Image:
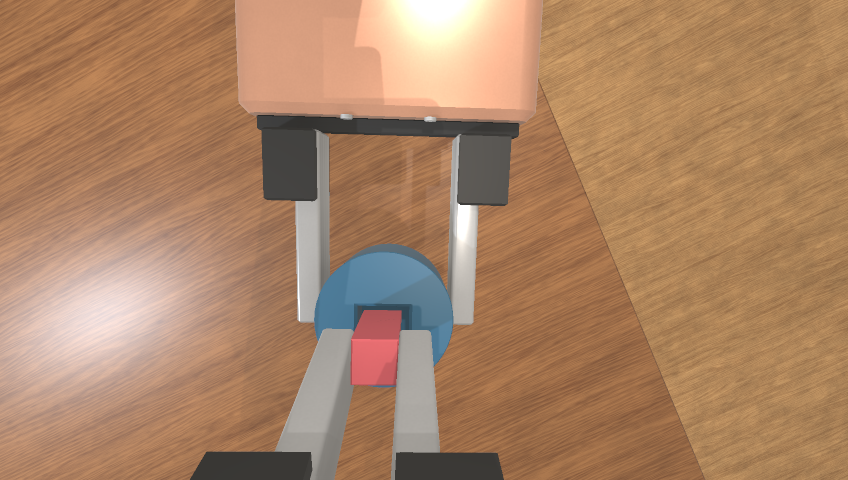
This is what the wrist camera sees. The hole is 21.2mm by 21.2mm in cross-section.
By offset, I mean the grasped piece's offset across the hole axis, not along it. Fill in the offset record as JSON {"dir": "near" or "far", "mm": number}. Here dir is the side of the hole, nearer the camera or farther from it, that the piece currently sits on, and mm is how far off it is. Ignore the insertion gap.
{"dir": "near", "mm": 2.2}
